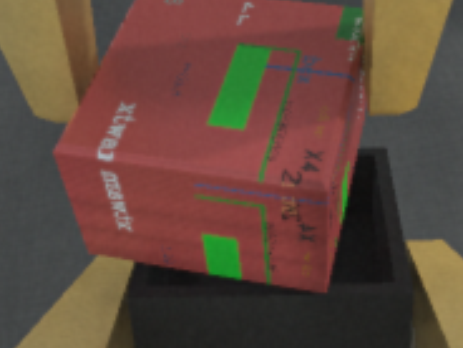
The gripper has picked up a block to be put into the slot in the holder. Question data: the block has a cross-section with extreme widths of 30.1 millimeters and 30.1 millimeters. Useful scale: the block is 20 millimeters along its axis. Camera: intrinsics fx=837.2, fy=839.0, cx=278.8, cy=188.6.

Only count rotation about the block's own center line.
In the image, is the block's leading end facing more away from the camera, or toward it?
Away
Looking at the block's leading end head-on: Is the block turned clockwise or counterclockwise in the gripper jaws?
Counterclockwise
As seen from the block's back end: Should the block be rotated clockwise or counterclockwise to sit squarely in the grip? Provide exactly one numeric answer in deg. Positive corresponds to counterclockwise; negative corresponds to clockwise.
12.4
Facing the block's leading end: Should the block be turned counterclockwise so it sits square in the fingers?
No
